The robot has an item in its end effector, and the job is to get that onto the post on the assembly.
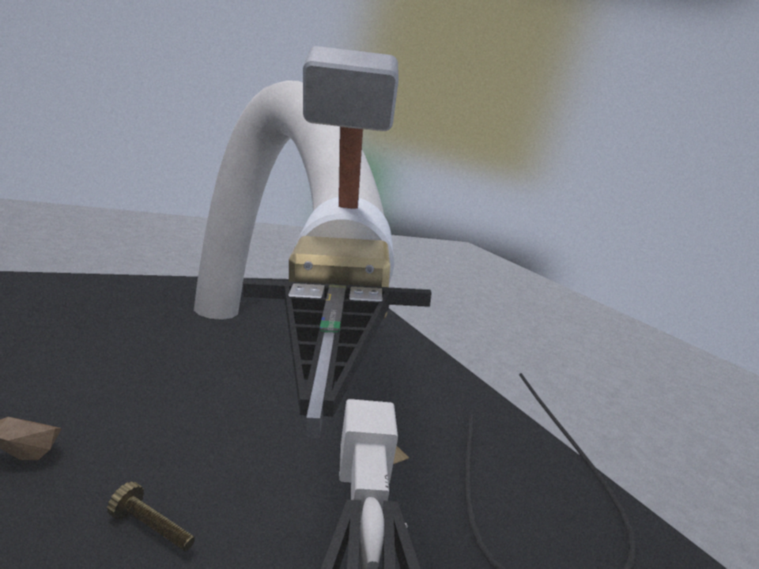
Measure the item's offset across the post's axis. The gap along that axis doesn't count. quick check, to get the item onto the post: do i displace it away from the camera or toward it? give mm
away from the camera, 3.6 mm
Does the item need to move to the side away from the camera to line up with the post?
Yes
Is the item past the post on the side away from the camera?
No
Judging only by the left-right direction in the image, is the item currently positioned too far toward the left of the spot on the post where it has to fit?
No
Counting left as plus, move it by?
17.8 mm
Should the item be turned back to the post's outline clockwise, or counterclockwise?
counterclockwise
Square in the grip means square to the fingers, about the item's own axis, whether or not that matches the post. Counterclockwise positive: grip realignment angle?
+5°
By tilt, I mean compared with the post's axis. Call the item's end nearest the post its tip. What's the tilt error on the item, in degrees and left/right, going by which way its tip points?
2° left
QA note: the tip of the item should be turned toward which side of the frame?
Right
